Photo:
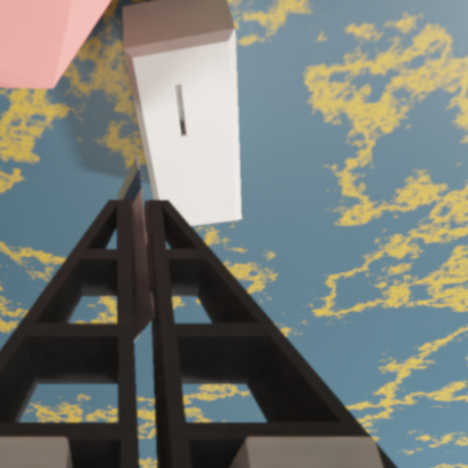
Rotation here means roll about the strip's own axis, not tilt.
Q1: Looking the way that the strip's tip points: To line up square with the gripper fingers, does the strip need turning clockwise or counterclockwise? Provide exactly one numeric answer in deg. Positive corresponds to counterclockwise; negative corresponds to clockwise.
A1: 17.5
